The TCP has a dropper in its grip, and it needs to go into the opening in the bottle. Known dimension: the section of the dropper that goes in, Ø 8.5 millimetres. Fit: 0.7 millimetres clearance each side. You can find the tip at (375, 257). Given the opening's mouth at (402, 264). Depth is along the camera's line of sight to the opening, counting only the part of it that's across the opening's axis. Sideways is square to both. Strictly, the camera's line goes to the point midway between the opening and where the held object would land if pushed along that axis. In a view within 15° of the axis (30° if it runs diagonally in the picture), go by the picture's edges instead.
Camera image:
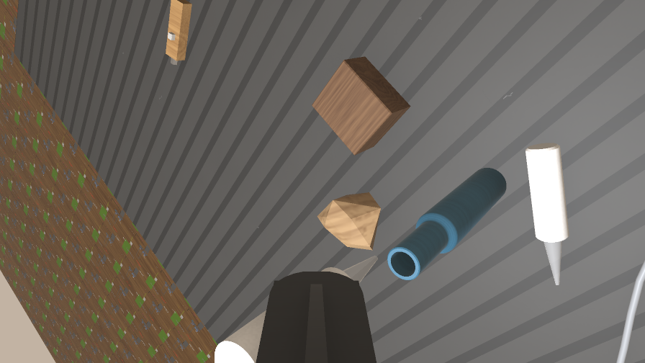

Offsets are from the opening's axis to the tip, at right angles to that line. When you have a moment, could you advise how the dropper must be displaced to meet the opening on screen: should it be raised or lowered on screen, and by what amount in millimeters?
Lowered, 7.9 mm

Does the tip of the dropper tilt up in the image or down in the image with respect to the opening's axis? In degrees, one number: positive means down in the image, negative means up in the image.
0

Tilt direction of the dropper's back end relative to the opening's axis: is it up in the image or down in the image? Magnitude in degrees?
0 degrees

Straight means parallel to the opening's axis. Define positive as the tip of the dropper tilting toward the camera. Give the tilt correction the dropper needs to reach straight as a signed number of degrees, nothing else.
5

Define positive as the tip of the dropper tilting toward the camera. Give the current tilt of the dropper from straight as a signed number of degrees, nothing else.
-5
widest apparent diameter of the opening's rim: 28 px
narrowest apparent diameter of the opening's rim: 21 px
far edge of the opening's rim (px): (394, 270)
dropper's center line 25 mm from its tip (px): (338, 287)
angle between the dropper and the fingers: 34 degrees
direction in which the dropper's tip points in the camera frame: [0.56, -0.23, 0.79]
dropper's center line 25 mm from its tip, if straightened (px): (335, 291)
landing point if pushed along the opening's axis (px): (387, 248)
